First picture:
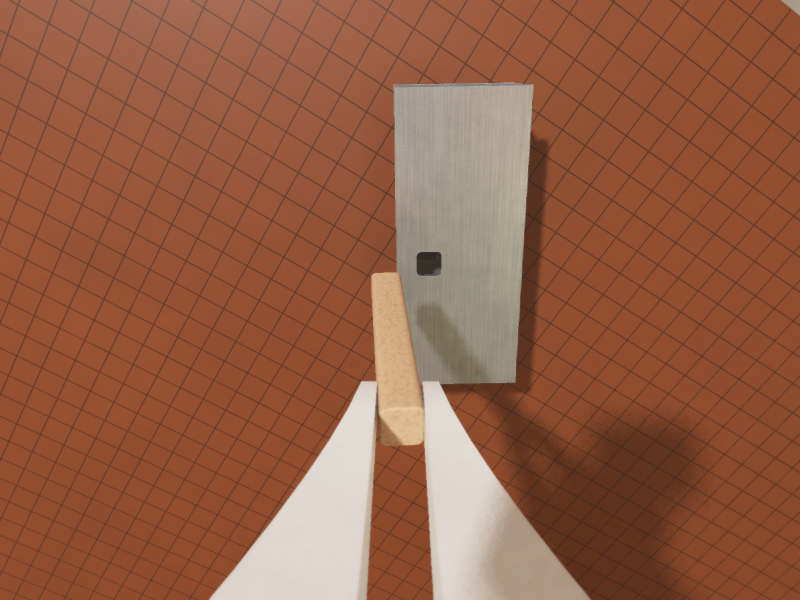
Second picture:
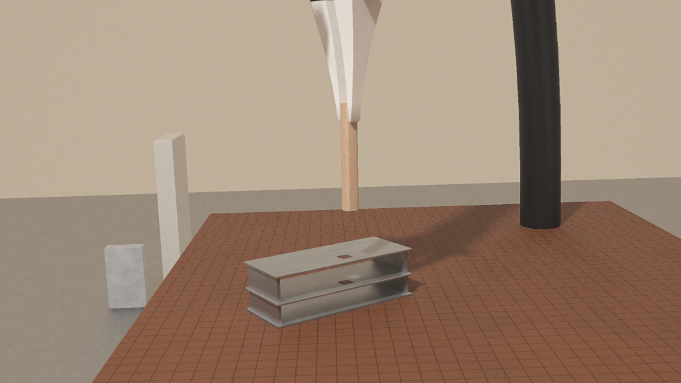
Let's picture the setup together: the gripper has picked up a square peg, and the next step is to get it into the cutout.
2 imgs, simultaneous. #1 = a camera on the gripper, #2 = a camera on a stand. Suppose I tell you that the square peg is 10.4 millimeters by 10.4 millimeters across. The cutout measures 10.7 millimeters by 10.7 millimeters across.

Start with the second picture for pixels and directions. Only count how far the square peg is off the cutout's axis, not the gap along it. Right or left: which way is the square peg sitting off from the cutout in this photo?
right

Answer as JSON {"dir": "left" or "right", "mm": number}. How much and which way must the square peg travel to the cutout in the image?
{"dir": "left", "mm": 5.3}

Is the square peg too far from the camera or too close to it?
Too close to the camera, by 17.8 mm.

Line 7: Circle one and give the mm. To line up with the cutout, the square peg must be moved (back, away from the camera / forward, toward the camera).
Back, away from the camera, 17.8 mm

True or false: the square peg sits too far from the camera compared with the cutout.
False

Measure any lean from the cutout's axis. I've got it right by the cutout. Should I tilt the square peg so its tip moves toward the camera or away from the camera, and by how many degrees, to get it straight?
Tip away from the camera, 4.1°

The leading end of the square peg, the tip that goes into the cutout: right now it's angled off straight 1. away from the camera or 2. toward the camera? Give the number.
2

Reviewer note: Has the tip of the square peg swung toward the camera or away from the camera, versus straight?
The tip has swung 4.1° toward the camera.
